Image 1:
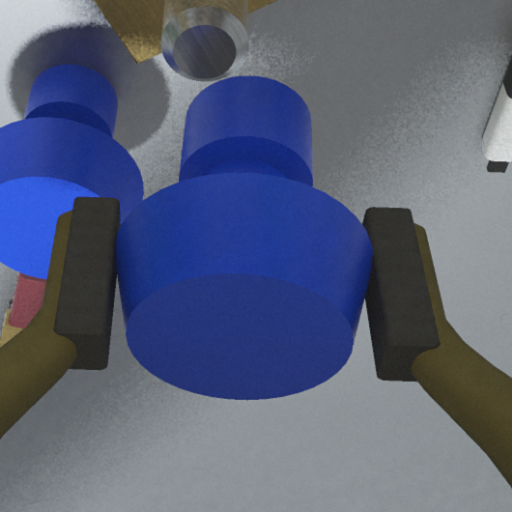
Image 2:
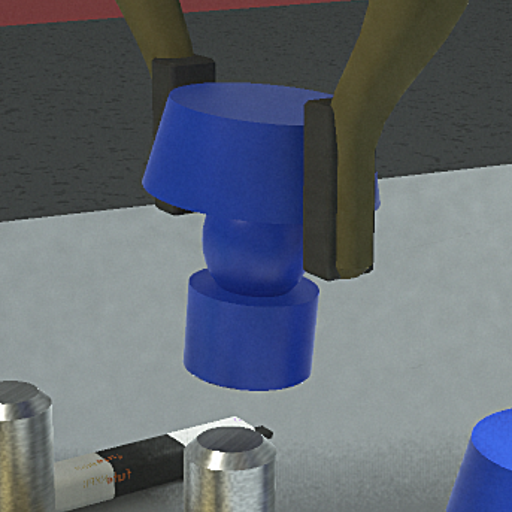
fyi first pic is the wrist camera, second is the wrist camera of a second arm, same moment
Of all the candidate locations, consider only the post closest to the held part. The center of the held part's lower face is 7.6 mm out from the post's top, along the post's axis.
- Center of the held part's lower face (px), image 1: [247, 124]
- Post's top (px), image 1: [204, 52]
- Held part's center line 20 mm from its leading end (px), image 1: [243, 218]
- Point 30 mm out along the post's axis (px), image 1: [200, 182]
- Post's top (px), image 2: [230, 439]
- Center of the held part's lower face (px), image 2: [247, 367]
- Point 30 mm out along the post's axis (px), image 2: [232, 248]
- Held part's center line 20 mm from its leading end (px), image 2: [257, 244]
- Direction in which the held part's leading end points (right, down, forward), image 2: [-0.10, 0.93, 0.34]
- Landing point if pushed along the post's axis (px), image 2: [246, 412]
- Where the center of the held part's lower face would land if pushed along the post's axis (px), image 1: [247, 95]
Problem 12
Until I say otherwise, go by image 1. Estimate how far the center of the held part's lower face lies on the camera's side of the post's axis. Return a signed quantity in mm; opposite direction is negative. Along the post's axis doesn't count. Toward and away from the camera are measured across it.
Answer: -8
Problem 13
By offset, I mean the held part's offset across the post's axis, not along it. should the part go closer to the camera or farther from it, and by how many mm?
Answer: closer to the camera, 8 mm
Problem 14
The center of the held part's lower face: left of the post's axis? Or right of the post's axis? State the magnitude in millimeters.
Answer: 7 mm right
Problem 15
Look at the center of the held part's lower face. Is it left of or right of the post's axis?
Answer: Right
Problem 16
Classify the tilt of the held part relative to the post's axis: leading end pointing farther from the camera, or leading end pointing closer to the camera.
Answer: Closer
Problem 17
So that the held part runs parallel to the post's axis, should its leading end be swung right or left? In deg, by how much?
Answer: 2 degrees left
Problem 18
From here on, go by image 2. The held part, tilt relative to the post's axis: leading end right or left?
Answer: Left
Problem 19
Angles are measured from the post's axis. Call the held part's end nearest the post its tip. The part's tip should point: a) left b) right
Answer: b
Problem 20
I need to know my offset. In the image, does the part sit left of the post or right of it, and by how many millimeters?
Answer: Right of it, 2 mm
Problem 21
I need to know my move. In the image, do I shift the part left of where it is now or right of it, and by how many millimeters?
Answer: Left of it, 2 mm
